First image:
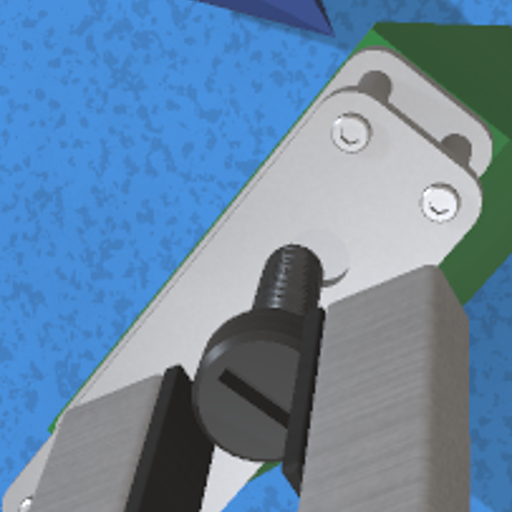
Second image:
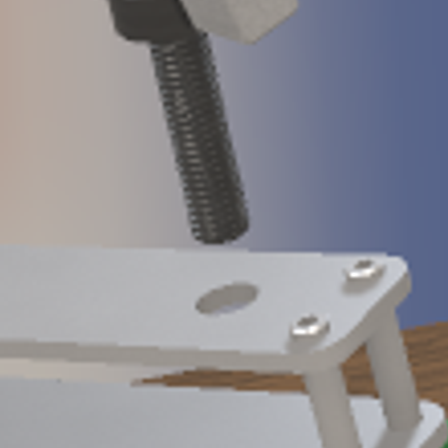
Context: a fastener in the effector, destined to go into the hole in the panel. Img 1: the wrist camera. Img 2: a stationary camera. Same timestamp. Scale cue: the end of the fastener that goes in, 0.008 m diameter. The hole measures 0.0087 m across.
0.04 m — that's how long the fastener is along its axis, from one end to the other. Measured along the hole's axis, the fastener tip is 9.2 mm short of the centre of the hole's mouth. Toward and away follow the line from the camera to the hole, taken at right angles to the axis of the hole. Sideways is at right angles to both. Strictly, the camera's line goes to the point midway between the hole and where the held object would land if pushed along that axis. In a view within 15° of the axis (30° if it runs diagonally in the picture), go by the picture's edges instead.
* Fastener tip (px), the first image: (294, 271)
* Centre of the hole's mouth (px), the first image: (318, 258)
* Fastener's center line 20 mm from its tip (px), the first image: (279, 329)
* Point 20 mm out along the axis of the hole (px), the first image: (290, 318)
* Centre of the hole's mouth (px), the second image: (227, 299)
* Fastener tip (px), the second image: (221, 229)
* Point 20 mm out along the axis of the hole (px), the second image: (189, 165)
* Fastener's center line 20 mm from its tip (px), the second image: (191, 99)
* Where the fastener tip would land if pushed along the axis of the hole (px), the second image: (238, 290)
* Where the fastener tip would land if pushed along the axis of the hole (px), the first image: (306, 245)
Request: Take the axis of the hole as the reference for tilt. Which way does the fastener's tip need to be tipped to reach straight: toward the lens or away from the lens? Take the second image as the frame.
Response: Toward the lens, by 6°.
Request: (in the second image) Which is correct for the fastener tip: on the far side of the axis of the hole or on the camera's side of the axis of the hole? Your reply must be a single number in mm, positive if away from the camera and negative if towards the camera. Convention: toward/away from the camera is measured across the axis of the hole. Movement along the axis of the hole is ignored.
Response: 2
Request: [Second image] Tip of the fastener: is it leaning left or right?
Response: Left.
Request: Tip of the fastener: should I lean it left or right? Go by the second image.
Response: Right.
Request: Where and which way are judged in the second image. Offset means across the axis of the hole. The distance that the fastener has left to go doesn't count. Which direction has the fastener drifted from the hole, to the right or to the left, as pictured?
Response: It has drifted to the right.
